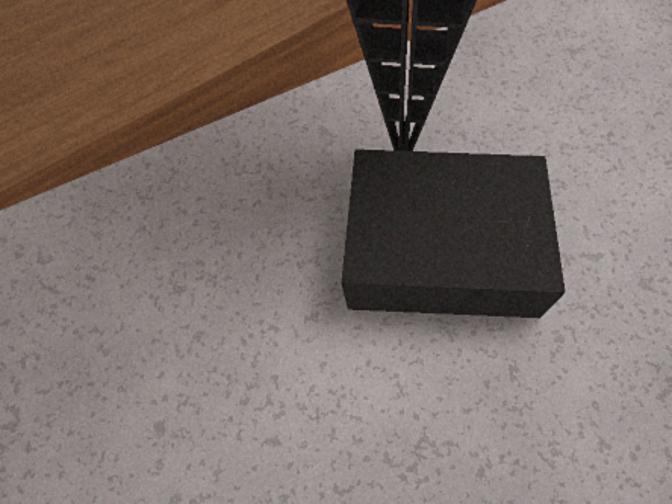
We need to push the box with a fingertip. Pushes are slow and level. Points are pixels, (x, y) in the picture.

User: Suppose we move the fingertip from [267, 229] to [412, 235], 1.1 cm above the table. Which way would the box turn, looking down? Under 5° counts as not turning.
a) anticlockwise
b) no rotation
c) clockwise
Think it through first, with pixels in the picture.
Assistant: In the picture, it goes mostly right.
The center of mass is at [446, 232]. Projected to the push's height, it's at [445, 236].
The push's line passes through the center of mass.
Pushing right, through the center of mass, slides it with almost no turn.
Answer: b
